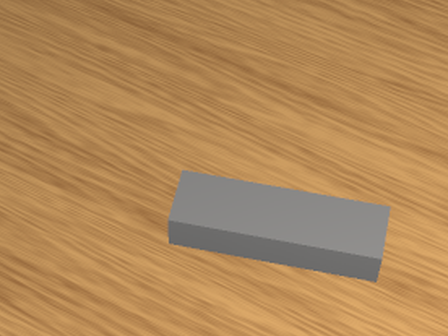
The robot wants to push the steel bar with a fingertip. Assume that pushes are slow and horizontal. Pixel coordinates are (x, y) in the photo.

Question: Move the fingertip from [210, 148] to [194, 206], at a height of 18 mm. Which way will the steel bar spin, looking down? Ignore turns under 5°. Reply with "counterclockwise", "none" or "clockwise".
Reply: counterclockwise
